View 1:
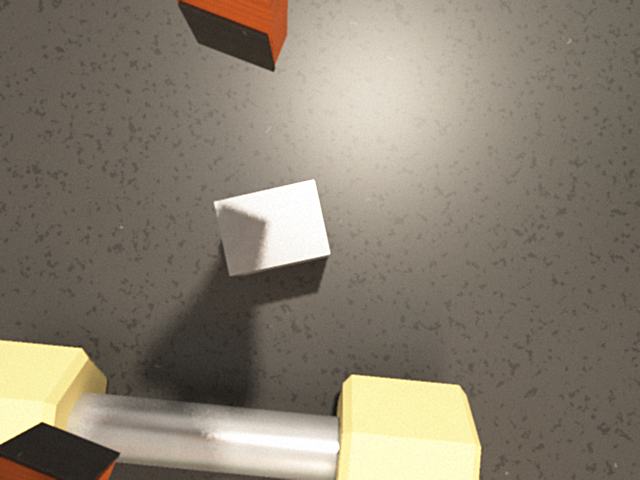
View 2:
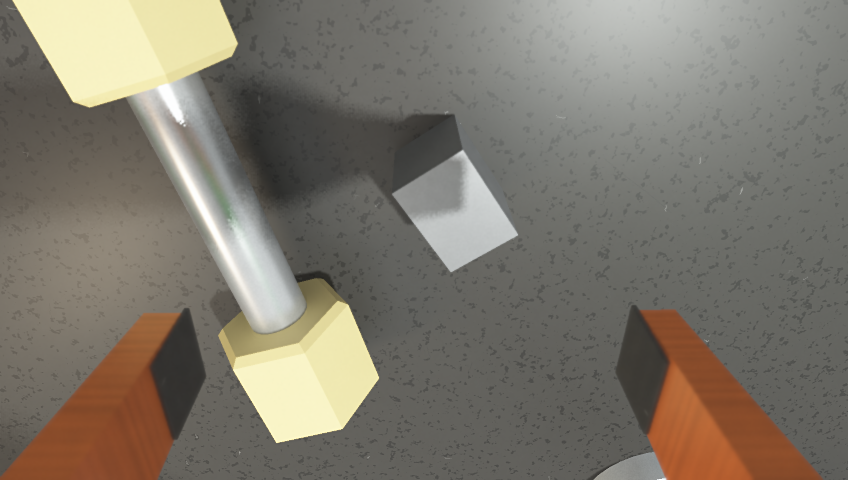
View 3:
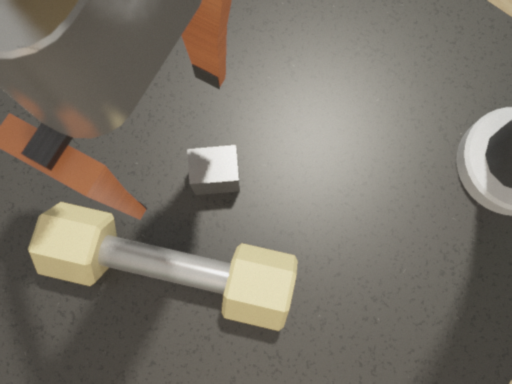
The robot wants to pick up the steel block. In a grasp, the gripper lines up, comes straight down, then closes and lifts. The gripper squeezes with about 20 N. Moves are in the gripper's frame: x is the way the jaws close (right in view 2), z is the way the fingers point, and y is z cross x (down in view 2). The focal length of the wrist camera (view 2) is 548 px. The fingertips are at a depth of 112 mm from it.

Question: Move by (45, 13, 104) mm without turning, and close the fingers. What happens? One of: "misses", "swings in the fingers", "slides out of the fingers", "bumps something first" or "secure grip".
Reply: bumps something first

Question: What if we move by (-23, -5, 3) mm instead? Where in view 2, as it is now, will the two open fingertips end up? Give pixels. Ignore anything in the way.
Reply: (82, 314) and (511, 311)

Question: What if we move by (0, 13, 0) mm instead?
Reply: (209, 388) and (611, 384)

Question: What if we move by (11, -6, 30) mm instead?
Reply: (278, 243) and (630, 242)

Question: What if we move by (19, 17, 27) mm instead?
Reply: (318, 326) and (646, 324)

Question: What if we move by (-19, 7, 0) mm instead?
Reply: (114, 369) and (529, 365)

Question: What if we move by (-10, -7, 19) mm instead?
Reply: (176, 263) and (556, 261)
